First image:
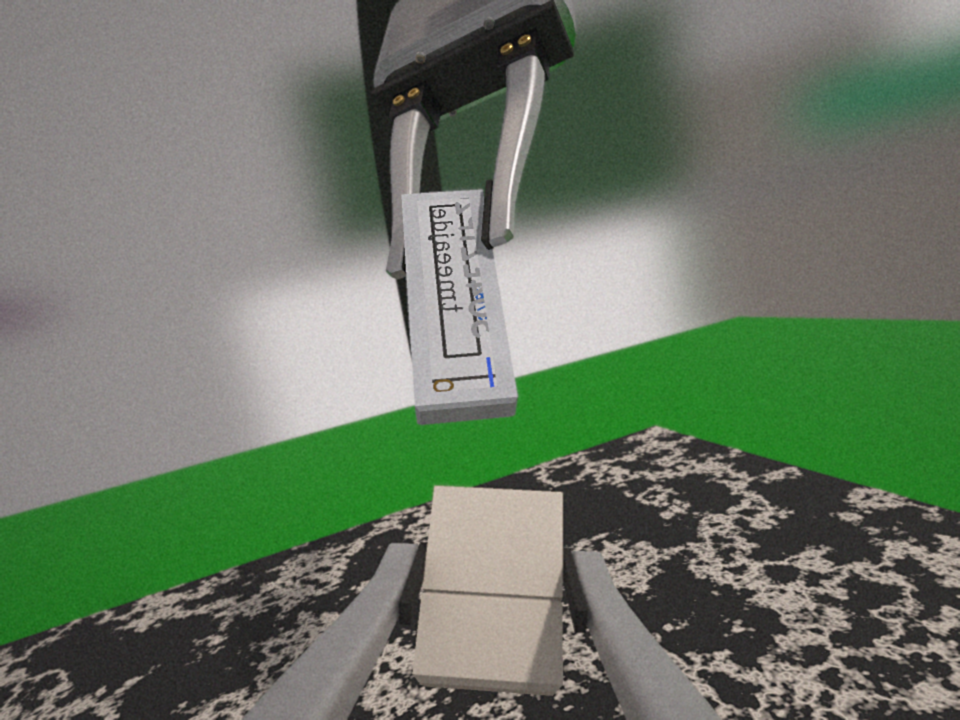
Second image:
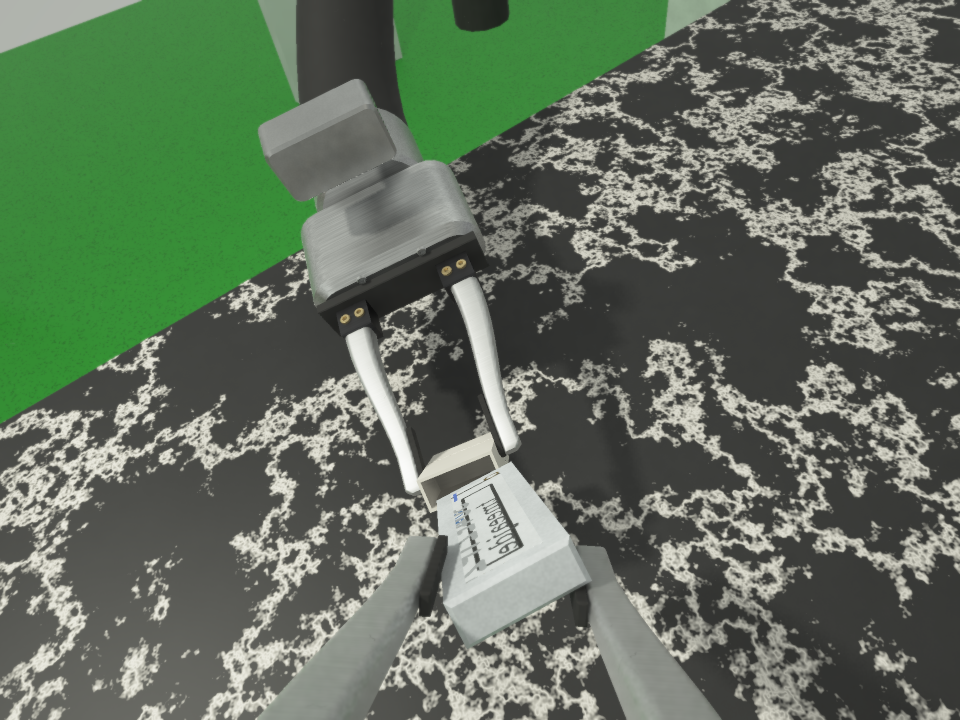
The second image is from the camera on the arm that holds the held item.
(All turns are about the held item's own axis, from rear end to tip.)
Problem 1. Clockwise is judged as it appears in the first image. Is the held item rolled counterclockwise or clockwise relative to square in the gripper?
clockwise
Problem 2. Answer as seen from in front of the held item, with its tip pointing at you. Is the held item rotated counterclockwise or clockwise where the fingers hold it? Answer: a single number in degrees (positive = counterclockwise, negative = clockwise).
-29
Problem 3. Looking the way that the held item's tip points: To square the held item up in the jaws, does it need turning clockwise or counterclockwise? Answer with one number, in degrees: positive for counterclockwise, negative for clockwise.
-29
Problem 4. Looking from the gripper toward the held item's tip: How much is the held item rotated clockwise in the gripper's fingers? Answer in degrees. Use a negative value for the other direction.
-29
